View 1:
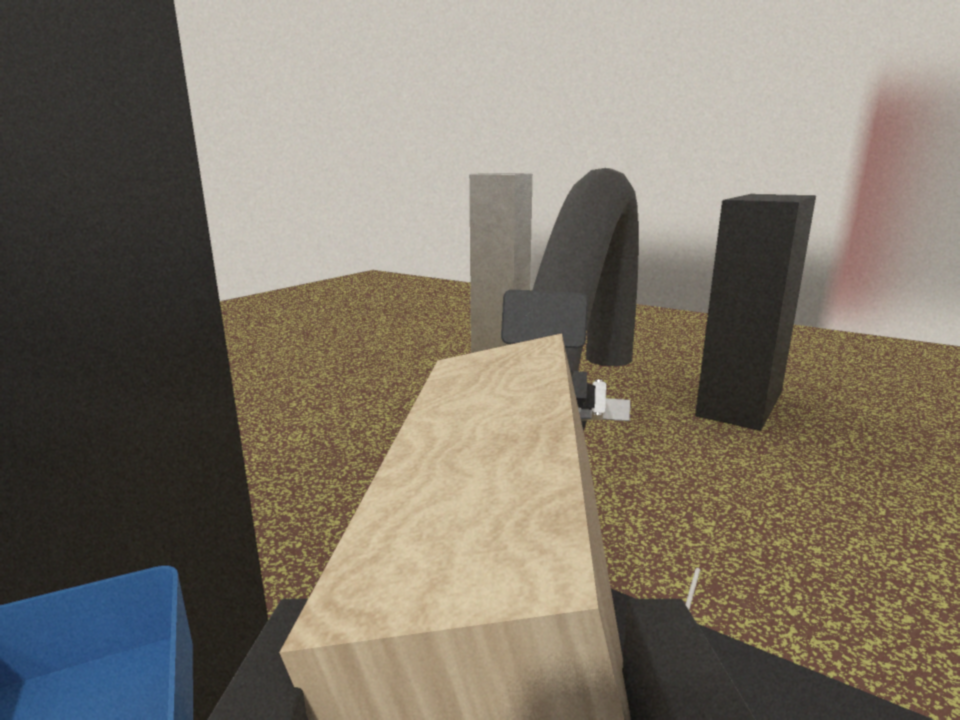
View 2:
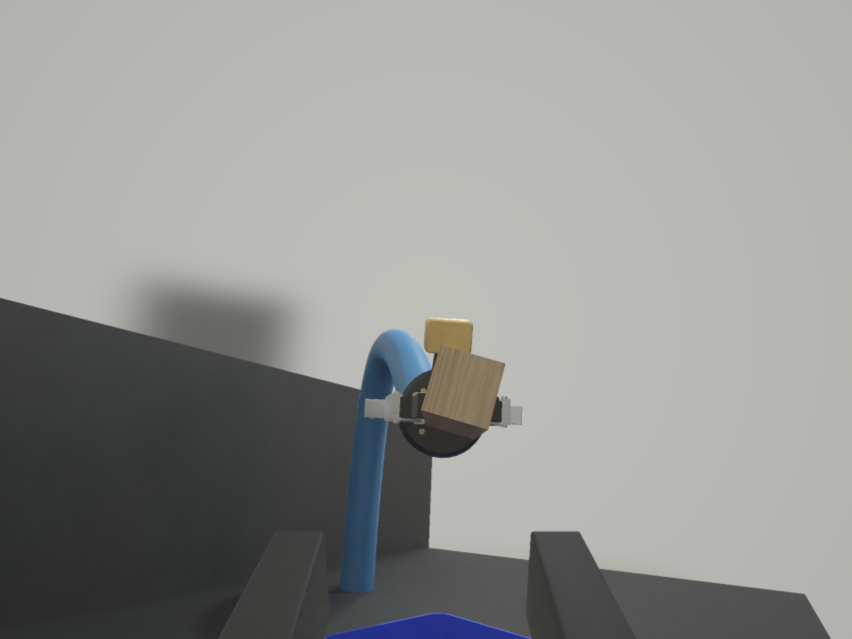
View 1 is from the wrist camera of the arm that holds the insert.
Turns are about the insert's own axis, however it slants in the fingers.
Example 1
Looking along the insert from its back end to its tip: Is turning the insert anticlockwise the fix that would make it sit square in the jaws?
no

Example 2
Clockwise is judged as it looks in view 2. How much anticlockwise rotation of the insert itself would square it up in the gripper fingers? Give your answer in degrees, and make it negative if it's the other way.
14

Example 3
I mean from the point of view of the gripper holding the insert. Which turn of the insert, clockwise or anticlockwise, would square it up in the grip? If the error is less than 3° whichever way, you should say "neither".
clockwise

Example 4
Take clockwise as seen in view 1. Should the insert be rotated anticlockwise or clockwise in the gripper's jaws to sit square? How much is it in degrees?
clockwise, 14°
